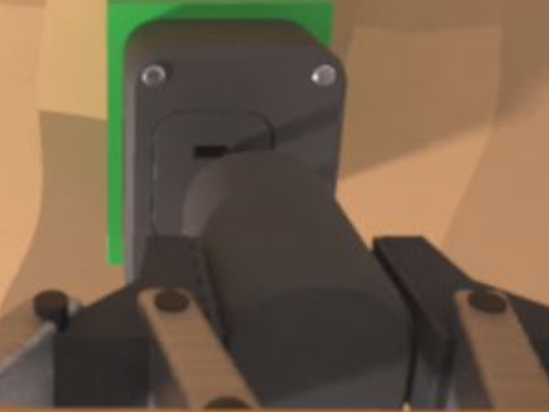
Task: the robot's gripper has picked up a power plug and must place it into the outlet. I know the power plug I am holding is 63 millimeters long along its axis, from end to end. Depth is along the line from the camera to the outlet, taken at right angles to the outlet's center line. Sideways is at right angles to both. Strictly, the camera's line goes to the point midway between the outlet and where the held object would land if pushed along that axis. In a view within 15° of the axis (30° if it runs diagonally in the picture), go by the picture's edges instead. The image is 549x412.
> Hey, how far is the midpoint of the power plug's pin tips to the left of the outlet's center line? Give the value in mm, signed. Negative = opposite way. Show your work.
Tip at (237, 180), outlet at (211, 181)
Gap along the axis ≈ 0.1 mm
Pushed straight in, it lands at (237, 180)
Its miss has a component of 24.5 px right
Scale that way ≈ 4.84 px/mm
Offset = 24.5 / 4.84 = 5.1 mm
Final answer: -5.1
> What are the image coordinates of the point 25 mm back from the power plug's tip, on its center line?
(260, 238)
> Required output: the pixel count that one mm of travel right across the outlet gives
4.8
